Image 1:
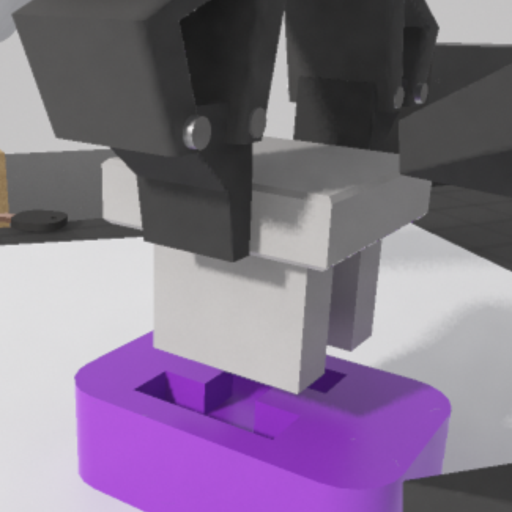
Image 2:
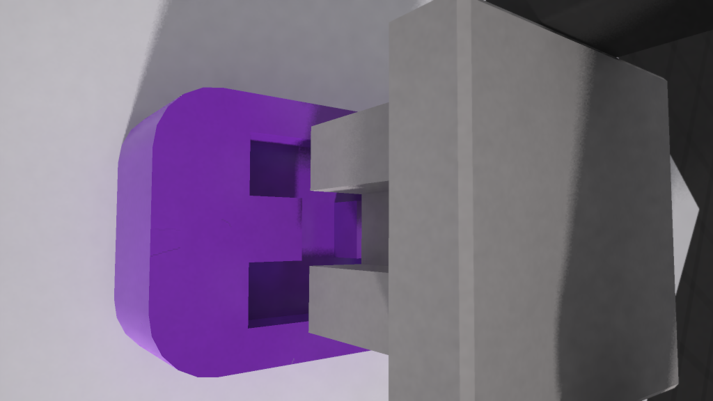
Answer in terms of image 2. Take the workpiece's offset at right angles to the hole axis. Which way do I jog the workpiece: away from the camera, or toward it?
toward
